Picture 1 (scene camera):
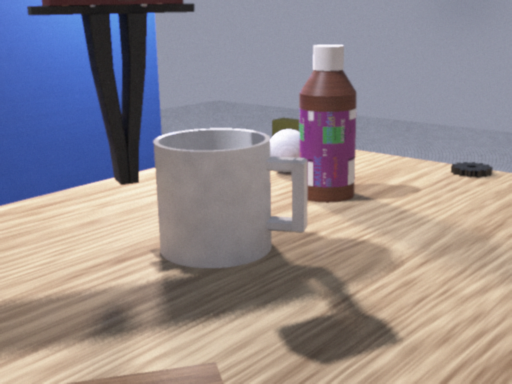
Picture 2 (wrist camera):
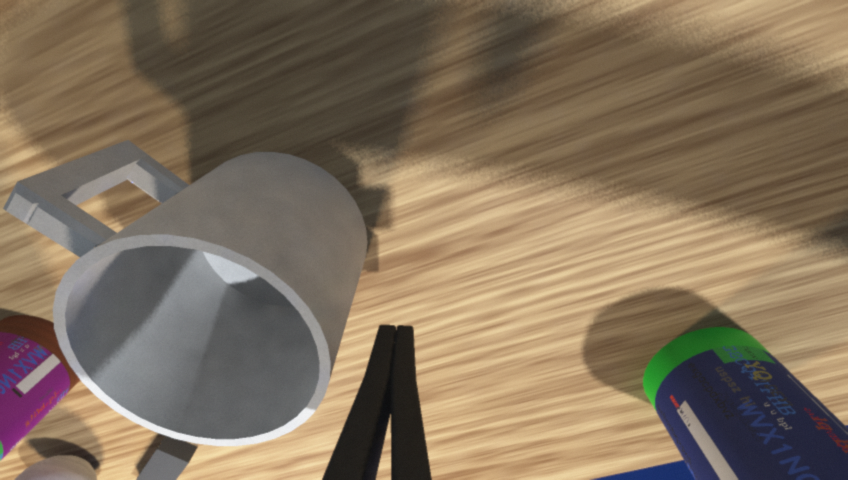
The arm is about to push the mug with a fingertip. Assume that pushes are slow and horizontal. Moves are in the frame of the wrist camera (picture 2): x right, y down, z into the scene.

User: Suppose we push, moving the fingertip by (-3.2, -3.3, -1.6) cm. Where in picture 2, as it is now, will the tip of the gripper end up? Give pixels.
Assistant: (303, 265)

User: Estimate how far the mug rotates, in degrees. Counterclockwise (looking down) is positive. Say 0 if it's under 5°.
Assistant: 23

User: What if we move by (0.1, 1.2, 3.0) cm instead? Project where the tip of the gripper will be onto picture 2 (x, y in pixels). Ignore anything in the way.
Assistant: (403, 355)

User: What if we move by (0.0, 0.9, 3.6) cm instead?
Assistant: (401, 345)

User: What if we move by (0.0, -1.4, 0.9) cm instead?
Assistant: (397, 307)

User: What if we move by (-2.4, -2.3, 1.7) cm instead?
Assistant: (344, 284)
